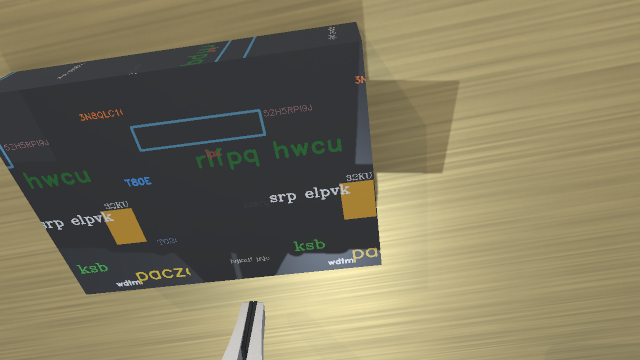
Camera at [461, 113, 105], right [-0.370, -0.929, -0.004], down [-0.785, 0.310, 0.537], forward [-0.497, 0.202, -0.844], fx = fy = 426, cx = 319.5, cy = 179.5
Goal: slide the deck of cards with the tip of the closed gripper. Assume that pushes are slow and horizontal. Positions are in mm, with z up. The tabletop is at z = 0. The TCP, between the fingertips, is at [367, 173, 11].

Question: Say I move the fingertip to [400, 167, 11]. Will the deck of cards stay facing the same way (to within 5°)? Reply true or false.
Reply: true

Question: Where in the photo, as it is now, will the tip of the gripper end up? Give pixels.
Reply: [222, 228]
